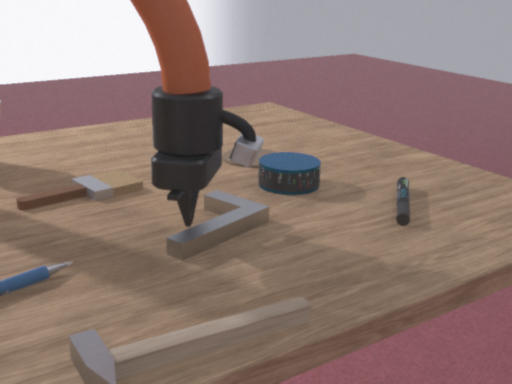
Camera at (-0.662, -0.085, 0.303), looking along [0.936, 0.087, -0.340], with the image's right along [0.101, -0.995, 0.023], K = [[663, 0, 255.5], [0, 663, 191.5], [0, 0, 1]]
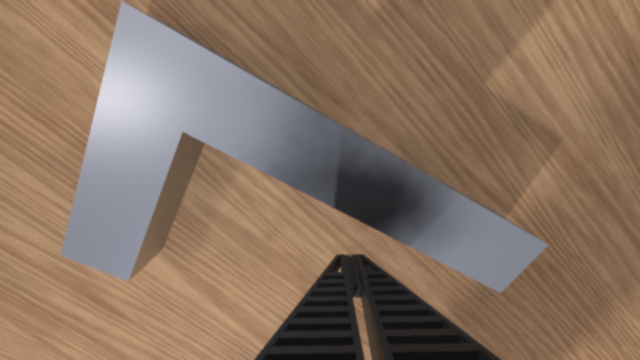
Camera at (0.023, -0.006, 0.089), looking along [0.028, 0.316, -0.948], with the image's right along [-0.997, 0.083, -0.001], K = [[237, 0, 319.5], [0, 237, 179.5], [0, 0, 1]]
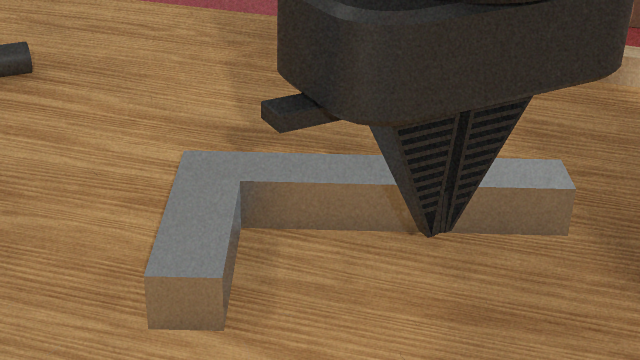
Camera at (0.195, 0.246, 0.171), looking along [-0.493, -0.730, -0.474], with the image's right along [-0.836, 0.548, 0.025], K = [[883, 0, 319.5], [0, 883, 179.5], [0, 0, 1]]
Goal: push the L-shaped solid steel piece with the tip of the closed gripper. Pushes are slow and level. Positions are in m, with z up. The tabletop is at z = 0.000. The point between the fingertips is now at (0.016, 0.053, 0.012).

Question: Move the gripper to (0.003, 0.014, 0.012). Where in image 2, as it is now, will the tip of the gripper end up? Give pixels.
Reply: (384, 156)

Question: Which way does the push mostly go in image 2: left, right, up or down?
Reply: up

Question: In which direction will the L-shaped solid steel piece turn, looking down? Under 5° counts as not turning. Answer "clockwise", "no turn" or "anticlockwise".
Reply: anticlockwise

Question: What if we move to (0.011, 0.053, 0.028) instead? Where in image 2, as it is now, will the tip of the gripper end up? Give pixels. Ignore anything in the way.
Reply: (372, 289)
